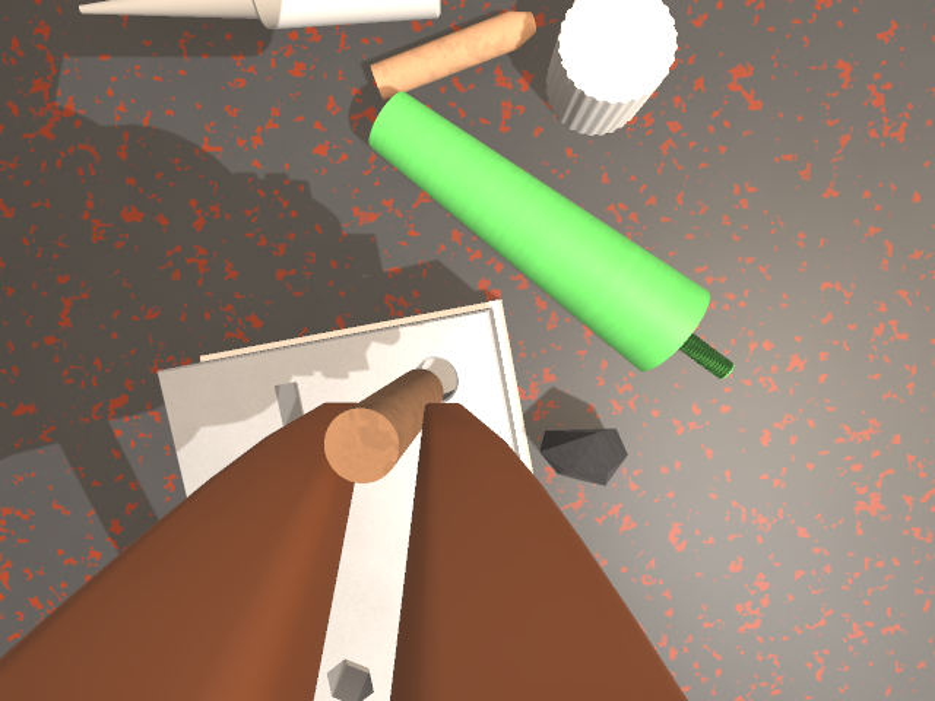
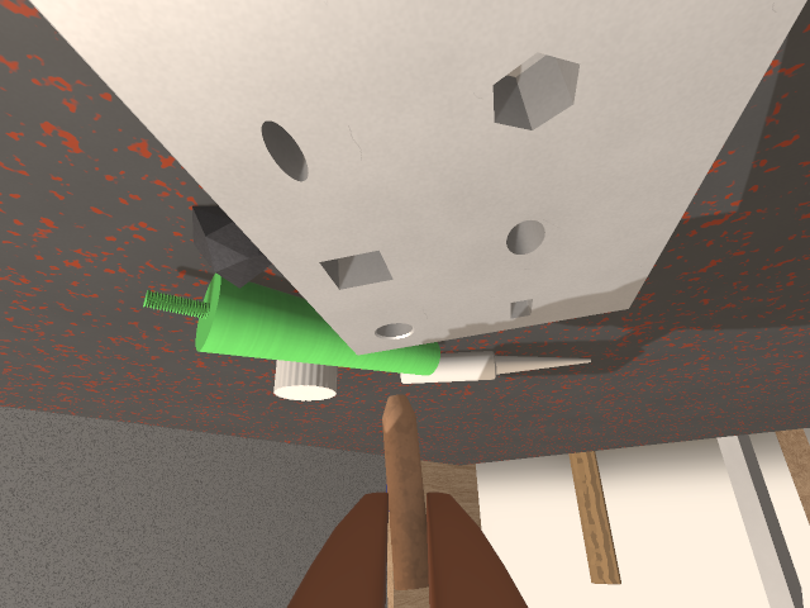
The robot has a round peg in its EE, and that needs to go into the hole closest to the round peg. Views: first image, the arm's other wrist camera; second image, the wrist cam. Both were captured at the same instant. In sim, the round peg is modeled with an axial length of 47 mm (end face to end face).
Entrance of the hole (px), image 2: [394, 331]
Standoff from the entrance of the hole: 19.9 mm
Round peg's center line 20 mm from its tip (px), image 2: [403, 469]
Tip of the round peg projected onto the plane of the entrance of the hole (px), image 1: [438, 374]
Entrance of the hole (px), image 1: [434, 380]
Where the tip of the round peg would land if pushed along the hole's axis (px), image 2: [391, 334]

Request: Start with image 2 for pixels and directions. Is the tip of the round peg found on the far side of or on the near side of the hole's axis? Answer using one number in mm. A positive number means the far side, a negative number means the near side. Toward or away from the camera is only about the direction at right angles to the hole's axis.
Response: 1.7
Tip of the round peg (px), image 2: [397, 397]
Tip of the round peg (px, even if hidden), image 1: [424, 387]

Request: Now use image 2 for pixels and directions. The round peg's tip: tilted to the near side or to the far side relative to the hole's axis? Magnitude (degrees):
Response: Near side, 1°
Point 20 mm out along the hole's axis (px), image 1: [419, 395]
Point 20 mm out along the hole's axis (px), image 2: [401, 395]
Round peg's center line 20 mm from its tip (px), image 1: [405, 405]

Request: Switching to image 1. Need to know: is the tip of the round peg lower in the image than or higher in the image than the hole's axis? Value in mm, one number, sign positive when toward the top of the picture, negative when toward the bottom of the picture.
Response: 1.7

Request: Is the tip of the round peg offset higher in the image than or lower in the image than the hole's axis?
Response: Higher
